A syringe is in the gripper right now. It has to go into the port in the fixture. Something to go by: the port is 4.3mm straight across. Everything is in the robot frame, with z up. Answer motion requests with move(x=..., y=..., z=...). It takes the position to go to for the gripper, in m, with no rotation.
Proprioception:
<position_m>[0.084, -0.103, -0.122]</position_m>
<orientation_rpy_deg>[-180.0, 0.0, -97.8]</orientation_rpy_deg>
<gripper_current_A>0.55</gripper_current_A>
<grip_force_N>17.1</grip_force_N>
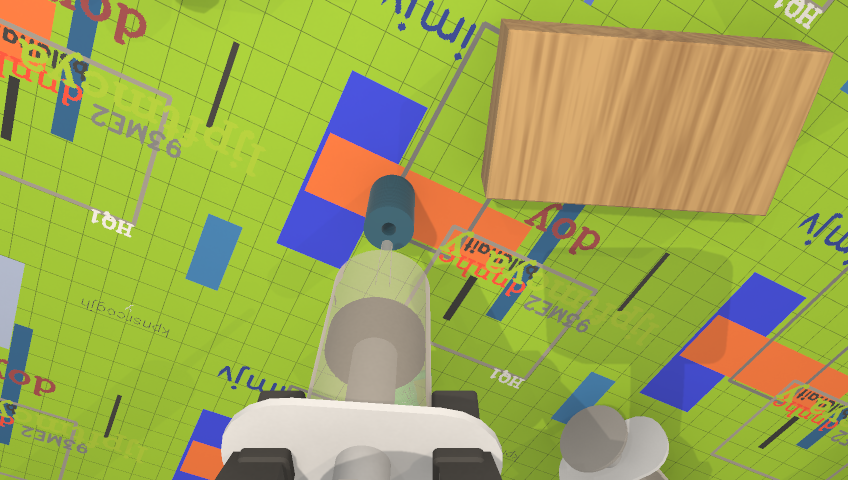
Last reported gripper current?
0.55 A
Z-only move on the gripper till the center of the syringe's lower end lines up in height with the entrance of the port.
move(x=0.084, y=-0.103, z=-0.131)
